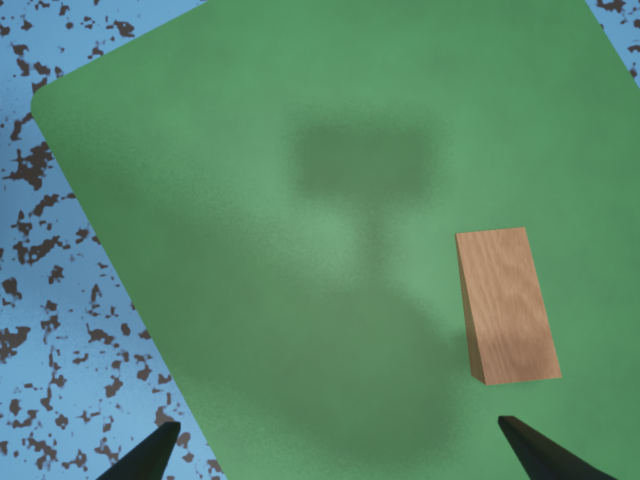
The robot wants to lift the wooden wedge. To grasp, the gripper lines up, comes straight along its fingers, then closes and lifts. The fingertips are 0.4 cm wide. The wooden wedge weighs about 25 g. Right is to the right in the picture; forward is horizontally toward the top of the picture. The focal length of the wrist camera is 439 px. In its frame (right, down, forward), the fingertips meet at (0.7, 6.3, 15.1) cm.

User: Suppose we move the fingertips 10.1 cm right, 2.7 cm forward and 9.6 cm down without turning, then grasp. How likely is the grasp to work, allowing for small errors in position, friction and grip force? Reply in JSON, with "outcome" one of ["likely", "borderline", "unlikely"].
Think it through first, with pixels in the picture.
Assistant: Open fingertips: (411, 316) and (600, 314)
Their height above the table: 0.7 cm
Way in: clear.
The fingers overlap it by 1.0 cm from their tips.
Width at the pads: 4.0 cm
Once gripped, the pads press on it about 5° from head-on.
Weight: about 25 g
Center of mass: (504, 319)
The pads can hold that.
Answer: {"outcome": "likely"}
